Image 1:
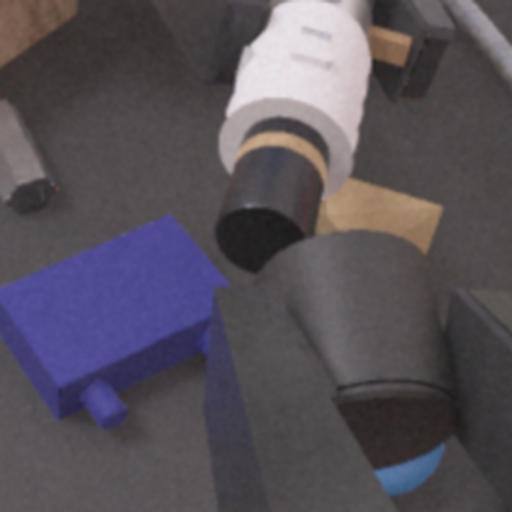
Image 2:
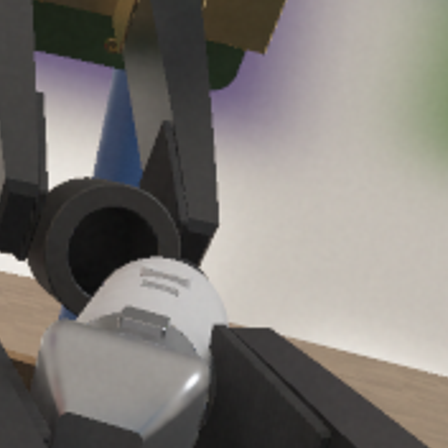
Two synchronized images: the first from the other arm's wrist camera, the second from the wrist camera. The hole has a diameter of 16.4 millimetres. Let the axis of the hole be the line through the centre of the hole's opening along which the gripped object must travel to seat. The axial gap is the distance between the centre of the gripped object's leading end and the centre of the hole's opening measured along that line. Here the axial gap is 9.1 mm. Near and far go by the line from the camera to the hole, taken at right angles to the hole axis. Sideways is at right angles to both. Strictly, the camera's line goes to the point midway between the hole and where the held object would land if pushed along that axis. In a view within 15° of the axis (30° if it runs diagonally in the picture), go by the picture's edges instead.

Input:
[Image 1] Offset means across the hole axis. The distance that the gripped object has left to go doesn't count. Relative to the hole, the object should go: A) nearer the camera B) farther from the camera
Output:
A

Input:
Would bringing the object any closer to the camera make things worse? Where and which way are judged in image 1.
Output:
No

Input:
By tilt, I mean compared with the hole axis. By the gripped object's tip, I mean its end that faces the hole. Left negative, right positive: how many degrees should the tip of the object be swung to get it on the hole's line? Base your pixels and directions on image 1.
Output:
16°

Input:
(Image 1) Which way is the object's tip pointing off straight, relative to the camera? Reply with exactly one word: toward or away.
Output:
toward

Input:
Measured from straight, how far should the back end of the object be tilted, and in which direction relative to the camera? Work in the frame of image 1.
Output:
15°, toward the camera
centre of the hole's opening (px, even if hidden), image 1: x=340, y=279
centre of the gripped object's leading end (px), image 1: x=261, y=242
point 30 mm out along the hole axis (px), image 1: x=307, y=115
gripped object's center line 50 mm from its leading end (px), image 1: x=310, y=53
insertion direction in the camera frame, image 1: [0.00, 0.88, -0.48]
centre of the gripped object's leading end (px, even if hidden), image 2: x=172, y=298
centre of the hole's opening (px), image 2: x=113, y=255
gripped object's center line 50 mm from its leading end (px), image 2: x=132, y=383
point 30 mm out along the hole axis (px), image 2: x=158, y=277
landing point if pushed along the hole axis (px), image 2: x=158, y=291
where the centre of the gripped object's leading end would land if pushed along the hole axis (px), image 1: x=269, y=295

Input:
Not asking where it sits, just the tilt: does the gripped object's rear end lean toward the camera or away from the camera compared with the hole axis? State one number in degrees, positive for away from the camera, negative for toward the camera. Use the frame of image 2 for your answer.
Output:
-17

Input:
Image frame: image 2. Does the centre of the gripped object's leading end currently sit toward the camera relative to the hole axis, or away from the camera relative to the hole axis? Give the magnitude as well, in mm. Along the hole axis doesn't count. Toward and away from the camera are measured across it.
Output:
away, 10.1 mm

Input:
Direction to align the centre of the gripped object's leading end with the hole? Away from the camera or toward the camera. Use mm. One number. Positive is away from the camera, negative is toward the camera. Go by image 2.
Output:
-10.1
